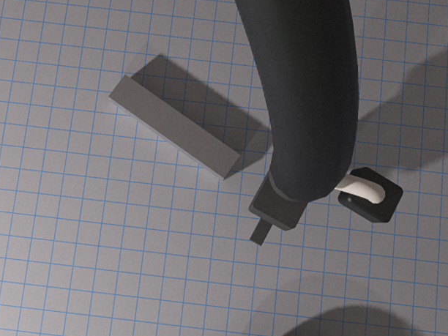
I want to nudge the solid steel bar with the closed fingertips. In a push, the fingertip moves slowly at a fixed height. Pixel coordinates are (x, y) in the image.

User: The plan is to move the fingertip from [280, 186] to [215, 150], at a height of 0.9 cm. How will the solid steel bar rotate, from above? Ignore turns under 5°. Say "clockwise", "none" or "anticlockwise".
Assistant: none
